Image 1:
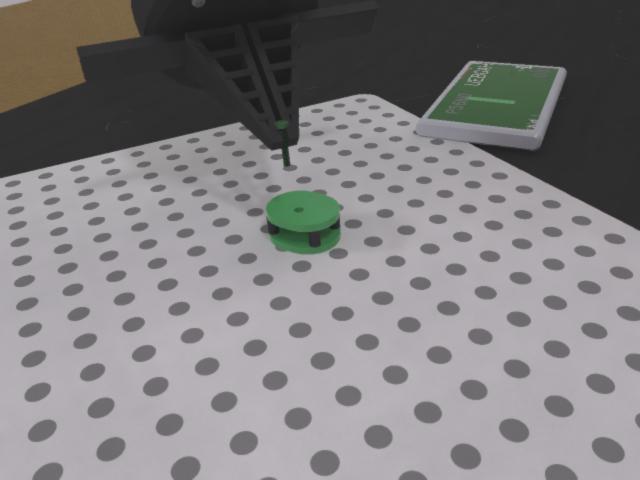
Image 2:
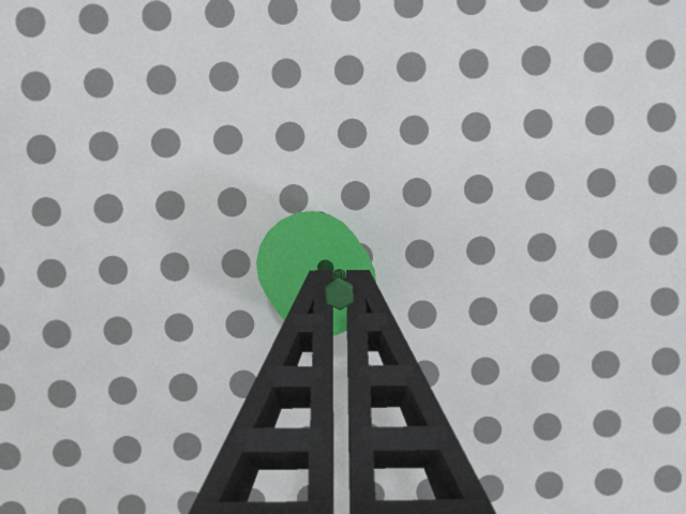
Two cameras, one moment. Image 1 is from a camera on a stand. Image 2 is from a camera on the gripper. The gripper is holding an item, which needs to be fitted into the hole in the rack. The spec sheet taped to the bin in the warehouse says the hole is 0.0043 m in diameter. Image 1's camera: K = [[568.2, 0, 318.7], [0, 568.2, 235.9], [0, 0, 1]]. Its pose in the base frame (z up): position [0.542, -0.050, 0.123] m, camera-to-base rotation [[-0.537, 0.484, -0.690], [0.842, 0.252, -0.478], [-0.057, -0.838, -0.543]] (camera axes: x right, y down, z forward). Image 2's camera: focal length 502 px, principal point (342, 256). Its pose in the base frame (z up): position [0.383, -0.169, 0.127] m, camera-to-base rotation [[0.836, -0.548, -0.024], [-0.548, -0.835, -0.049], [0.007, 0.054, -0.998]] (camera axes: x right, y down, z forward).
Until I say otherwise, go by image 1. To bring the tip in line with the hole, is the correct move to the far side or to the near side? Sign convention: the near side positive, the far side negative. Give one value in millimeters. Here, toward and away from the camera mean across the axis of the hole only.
-1

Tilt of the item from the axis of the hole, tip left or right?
right

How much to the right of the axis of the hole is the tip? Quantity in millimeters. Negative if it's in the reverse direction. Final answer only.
-3

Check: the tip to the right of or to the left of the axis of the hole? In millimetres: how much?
3 mm left
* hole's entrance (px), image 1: (299, 209)
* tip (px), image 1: (287, 165)
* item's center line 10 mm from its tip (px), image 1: (284, 141)
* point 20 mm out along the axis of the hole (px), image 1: (295, 167)
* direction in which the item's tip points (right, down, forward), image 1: [0.10, 0.88, 0.46]
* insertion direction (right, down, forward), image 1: [0.06, 0.84, 0.54]
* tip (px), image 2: (339, 275)
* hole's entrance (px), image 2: (325, 268)
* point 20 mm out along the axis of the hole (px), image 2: (322, 275)
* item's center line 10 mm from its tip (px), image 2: (339, 285)
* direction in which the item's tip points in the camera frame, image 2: [-0.01, -0.16, 0.99]
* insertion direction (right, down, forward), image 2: [-0.01, -0.05, 1.00]
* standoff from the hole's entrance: 22 mm
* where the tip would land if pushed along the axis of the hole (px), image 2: (339, 267)
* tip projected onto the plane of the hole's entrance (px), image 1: (291, 212)

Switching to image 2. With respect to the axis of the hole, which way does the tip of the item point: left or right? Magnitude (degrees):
0°
